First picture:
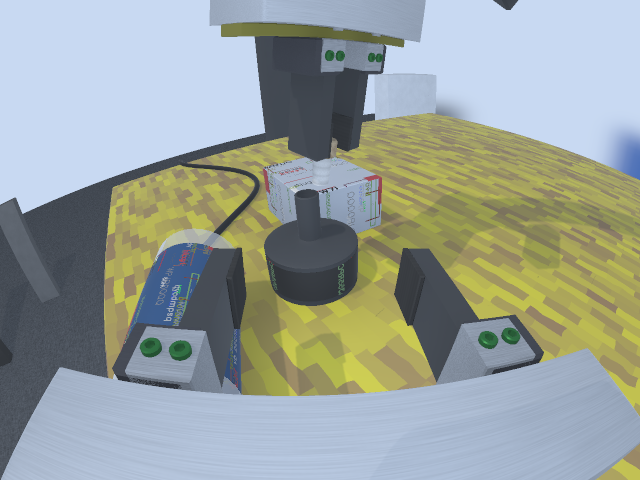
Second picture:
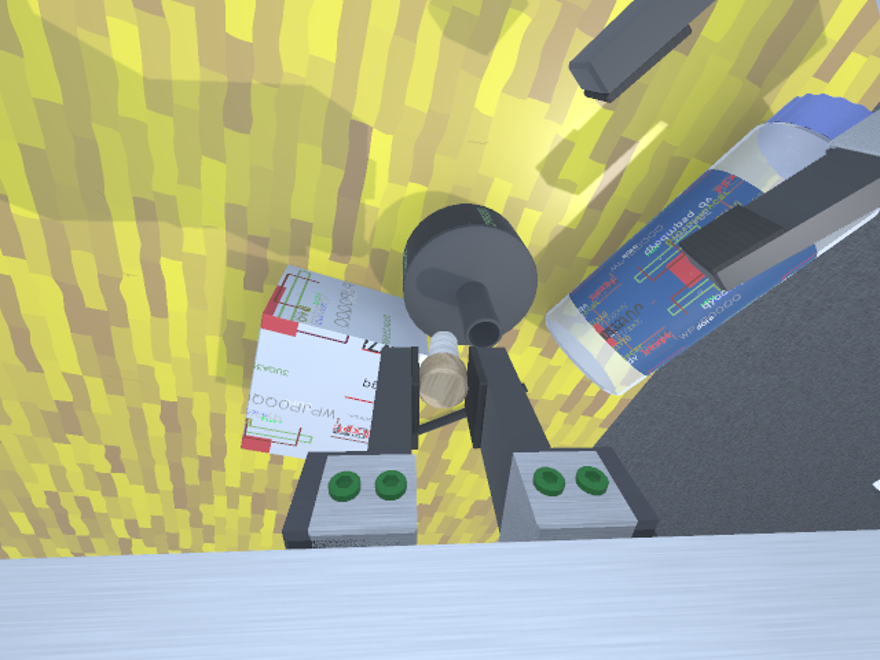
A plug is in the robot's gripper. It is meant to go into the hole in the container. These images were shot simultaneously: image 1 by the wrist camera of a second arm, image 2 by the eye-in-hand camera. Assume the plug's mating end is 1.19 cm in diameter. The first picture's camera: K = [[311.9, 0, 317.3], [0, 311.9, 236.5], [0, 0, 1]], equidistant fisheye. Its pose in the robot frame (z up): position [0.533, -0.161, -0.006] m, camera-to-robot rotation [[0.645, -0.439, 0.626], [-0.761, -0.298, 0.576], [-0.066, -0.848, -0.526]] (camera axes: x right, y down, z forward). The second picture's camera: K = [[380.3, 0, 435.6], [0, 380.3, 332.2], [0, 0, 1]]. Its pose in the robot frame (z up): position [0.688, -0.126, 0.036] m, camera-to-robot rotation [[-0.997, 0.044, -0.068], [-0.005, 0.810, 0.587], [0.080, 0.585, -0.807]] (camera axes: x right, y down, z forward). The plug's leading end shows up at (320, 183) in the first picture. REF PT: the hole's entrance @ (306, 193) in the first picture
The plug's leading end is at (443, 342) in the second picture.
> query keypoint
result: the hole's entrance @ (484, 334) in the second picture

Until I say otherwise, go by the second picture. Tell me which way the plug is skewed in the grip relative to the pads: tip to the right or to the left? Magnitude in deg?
5 degrees right
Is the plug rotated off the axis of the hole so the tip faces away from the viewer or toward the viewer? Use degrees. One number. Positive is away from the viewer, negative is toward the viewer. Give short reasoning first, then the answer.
If it were straight, the plug would be seen about 38° from end-on
It's seen about 32° from end-on
Its back end leans 38 - 32 = 6° toward the viewer, so its tip points away from the viewer
So: +6
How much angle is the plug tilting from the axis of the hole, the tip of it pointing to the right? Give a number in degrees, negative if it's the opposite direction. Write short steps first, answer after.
Tip at (443, 342)
20 mm back along its center line: (442, 372)
If it were straight, that would be at (449, 377)
The difference has a component of 5.1 px to the left
At about 2.87 px/mm, that's 5.1 / 2.87 = 1.8 mm
Its back end leans asin(1.8 / 20) = 5° that way, so its tip points to the right
So: +5
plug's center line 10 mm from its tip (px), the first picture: (321, 168)
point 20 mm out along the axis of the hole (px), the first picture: (303, 162)
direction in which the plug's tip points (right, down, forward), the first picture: [-0.08, 0.86, 0.51]
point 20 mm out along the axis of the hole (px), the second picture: (494, 368)
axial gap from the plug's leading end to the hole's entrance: 0.9 mm
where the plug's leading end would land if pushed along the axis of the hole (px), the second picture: (443, 341)
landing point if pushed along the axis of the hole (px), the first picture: (320, 184)
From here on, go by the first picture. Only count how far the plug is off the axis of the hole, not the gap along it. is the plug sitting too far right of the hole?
yes
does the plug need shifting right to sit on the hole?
no
